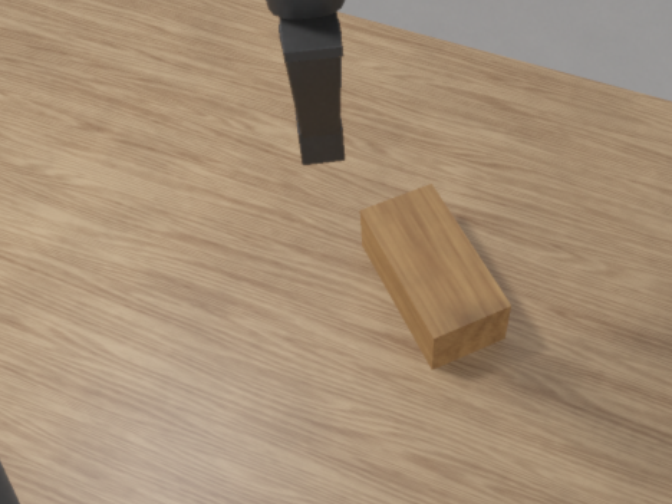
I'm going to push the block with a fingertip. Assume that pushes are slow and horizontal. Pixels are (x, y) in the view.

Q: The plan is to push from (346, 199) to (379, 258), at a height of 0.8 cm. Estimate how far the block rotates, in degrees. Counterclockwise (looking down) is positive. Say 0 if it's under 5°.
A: 11

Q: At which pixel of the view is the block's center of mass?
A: (431, 273)

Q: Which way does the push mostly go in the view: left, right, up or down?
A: down
